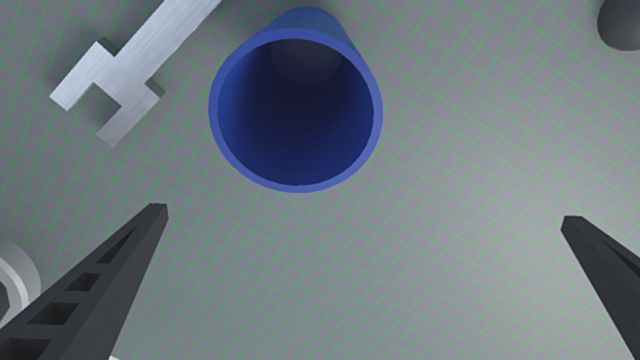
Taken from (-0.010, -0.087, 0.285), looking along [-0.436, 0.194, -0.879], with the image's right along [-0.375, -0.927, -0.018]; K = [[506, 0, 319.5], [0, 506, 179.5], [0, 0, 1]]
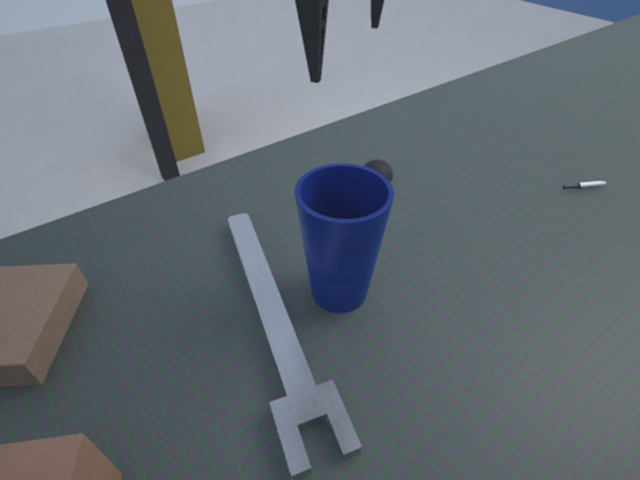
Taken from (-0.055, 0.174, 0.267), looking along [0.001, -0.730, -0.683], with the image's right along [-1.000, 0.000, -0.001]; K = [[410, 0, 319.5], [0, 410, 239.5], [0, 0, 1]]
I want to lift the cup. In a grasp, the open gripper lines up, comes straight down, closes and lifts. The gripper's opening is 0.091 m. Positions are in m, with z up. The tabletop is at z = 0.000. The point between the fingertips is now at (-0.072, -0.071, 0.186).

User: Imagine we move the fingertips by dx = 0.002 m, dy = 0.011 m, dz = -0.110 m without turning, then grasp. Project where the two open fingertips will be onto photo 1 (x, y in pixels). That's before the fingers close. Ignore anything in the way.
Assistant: (216, 78) and (430, 84)

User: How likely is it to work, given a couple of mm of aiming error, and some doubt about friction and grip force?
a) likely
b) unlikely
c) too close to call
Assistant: a
